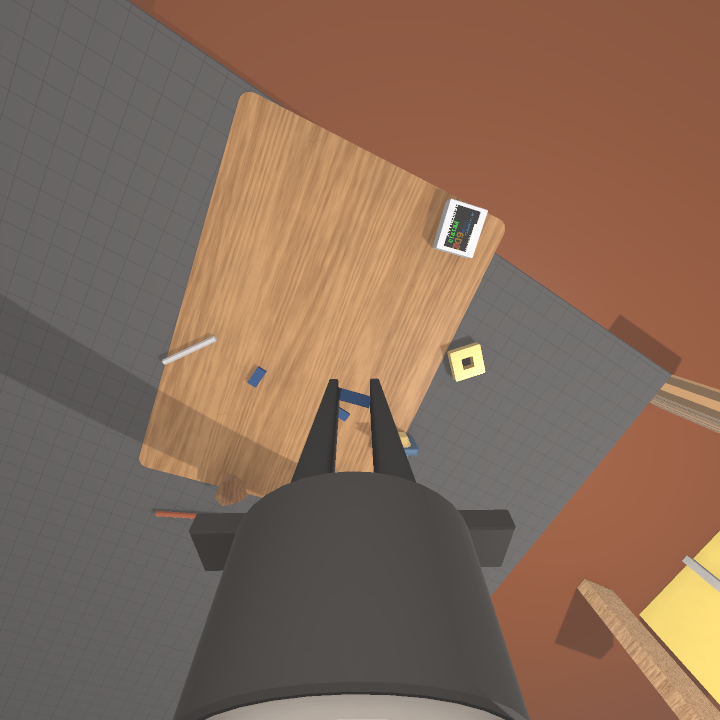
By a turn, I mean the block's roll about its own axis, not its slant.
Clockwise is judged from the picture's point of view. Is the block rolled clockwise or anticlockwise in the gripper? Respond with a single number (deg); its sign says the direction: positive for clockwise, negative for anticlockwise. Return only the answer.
16.2

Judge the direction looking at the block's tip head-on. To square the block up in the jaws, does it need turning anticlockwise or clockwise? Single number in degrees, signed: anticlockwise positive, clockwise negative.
-16.2

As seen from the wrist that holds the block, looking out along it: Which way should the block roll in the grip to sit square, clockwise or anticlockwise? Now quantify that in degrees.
anticlockwise, 16.2°

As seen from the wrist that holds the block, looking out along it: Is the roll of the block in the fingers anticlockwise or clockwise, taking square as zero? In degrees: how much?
clockwise, 16.2°
